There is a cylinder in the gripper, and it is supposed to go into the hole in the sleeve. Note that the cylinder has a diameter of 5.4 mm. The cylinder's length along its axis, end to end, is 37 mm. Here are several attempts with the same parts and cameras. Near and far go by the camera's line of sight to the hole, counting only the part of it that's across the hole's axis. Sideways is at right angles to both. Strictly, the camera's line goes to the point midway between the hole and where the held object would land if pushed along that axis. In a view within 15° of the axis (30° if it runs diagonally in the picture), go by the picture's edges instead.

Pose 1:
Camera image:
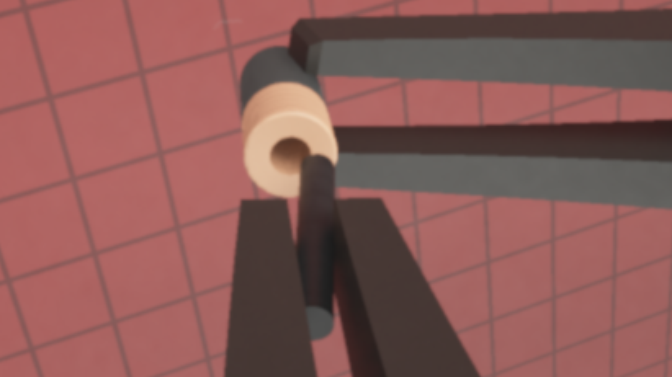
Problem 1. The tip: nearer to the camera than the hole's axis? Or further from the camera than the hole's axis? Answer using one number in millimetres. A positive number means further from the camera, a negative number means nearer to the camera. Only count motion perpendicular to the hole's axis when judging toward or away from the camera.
1.3
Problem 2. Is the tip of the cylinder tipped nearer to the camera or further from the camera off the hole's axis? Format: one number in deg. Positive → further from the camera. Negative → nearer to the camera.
-6
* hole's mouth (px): (290, 156)
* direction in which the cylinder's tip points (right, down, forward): [0.06, -0.53, 0.85]

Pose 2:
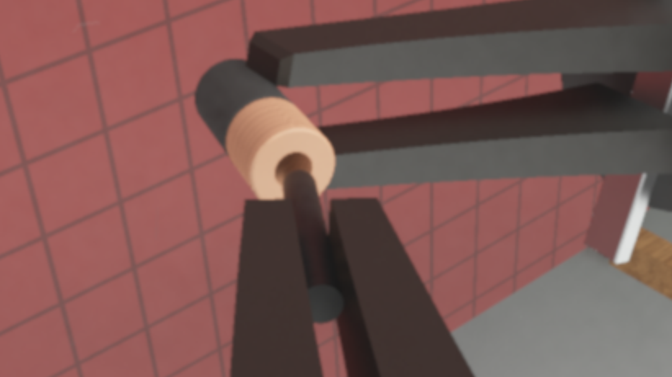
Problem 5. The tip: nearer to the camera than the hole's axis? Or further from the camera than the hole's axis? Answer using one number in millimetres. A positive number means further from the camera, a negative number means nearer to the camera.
-2.2
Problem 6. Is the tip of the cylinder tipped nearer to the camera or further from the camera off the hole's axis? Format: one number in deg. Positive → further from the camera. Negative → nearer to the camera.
14
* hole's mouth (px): (293, 170)
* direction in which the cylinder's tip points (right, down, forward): [-0.05, -0.39, 0.92]

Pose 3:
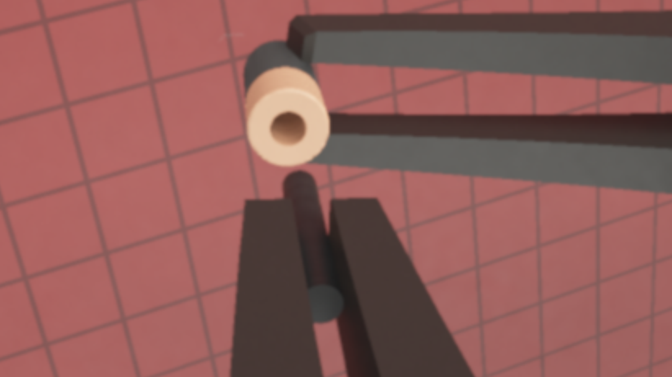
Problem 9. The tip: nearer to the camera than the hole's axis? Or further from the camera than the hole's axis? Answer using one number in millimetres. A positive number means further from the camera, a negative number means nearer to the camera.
0.0
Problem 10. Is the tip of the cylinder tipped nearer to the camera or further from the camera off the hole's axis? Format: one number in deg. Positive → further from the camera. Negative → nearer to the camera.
0
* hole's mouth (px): (288, 128)
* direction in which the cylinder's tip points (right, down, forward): [-0.05, -0.39, 0.92]

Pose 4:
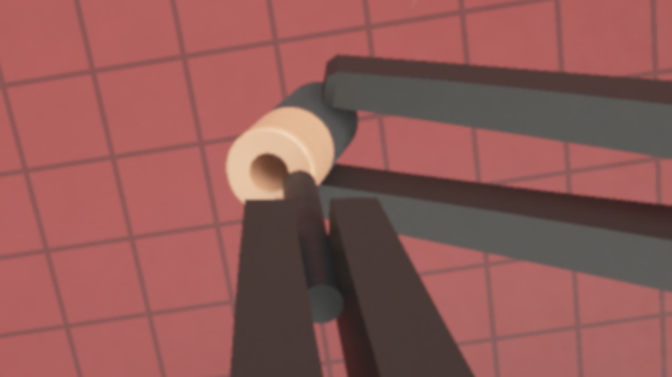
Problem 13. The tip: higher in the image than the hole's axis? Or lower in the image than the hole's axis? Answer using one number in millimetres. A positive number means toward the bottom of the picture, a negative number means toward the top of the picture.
0.7
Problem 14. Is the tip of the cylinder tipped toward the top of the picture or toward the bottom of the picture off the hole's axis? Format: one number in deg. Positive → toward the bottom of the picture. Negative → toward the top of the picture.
-4
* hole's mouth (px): (269, 172)
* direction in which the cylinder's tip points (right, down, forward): [-0.05, -0.39, 0.92]

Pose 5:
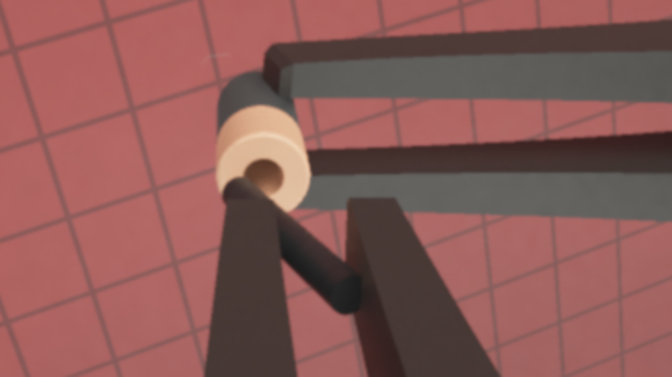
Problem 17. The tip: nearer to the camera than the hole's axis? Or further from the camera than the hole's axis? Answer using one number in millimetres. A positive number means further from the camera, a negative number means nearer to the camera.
0.6
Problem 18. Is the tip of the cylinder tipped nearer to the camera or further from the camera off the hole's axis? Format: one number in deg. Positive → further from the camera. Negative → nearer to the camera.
0
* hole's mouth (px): (263, 177)
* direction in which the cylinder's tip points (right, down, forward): [-0.40, -0.33, 0.85]

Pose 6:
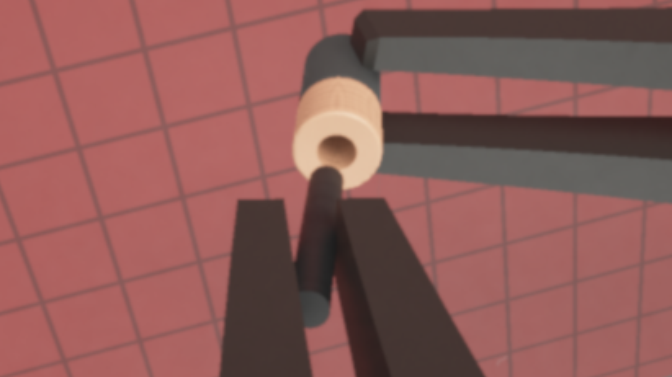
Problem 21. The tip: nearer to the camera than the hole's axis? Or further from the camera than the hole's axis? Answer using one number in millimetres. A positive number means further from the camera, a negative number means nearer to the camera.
-0.7
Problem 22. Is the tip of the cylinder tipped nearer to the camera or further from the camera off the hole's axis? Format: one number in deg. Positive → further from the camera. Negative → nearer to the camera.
5
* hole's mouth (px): (336, 152)
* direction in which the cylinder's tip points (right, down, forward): [0.11, -0.43, 0.90]

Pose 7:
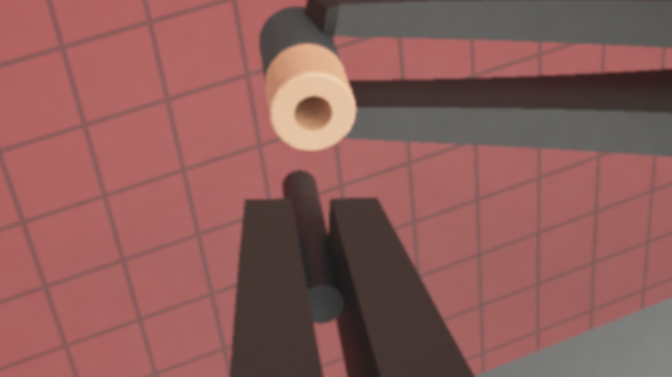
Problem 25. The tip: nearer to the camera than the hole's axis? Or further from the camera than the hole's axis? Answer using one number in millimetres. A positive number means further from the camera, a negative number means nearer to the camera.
2.1
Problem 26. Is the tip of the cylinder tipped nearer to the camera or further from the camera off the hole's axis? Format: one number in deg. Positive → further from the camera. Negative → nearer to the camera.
6
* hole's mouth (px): (313, 113)
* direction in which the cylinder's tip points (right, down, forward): [-0.05, -0.39, 0.92]

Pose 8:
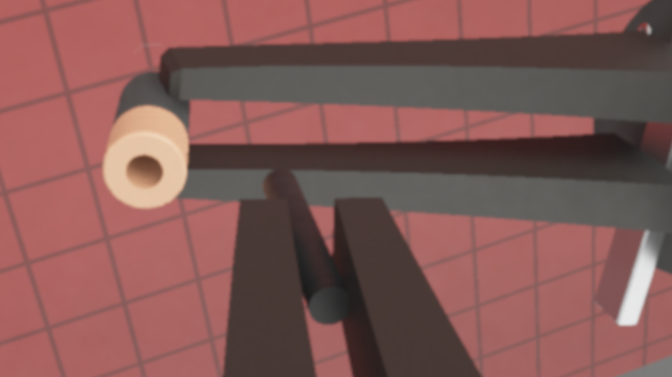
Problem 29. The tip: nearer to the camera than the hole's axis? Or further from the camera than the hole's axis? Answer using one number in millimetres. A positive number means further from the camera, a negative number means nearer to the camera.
-8.0
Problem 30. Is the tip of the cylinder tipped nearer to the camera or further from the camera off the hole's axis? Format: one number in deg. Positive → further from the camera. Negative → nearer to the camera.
1
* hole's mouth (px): (144, 171)
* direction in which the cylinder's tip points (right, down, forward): [-0.16, -0.40, 0.90]
